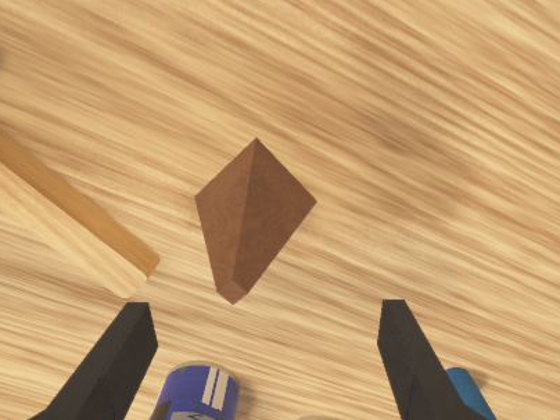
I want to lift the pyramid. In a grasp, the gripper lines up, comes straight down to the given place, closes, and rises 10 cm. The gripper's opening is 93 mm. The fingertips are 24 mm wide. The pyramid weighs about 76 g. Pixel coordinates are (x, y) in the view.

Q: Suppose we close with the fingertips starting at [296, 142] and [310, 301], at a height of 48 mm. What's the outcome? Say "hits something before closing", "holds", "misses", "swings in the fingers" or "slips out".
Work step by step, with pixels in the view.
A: Way in: clear.
The fingers overlap it by 14 mm from their tips.
They meet a corner or a slope.
That's too steep for friction to hold.
Answer: slips out
